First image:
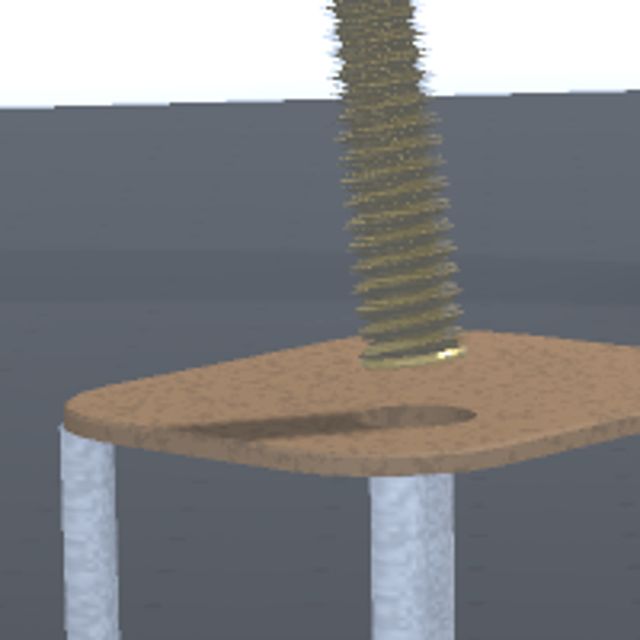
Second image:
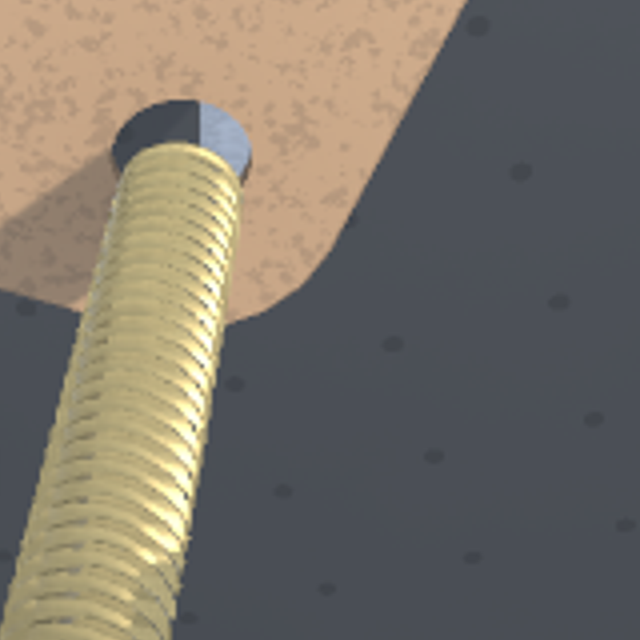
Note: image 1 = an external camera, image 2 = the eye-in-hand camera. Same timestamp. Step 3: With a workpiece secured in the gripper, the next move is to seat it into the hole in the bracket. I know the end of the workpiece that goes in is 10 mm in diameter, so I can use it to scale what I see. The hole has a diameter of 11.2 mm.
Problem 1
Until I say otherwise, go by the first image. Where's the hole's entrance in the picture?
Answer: (414, 416)

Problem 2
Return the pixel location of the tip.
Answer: (414, 362)

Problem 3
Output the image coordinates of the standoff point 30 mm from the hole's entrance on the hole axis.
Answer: (409, 82)

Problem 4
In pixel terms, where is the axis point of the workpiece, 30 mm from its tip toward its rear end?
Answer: (375, 28)

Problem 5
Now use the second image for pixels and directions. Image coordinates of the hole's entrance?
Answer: (181, 158)

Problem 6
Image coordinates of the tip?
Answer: (181, 192)

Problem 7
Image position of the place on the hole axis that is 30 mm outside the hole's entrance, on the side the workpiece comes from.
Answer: (180, 417)

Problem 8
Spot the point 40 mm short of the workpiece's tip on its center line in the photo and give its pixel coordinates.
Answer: (100, 565)

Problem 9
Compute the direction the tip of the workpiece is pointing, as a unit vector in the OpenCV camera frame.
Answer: [0.20, -0.61, 0.77]

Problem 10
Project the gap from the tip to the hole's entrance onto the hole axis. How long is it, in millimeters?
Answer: 5 mm

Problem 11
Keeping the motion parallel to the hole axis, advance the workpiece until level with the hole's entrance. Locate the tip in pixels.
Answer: (181, 156)

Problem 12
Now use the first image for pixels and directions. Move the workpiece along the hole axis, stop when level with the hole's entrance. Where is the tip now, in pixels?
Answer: (415, 415)

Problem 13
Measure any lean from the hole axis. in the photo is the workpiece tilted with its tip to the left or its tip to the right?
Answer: right

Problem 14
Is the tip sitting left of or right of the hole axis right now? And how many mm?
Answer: 0 mm

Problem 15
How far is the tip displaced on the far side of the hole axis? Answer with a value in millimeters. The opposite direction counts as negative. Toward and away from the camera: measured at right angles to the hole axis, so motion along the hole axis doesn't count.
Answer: 0

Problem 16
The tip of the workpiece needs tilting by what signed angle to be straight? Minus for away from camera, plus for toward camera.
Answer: -4°

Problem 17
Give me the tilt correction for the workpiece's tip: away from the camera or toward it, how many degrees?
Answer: Away from the camera, 4°
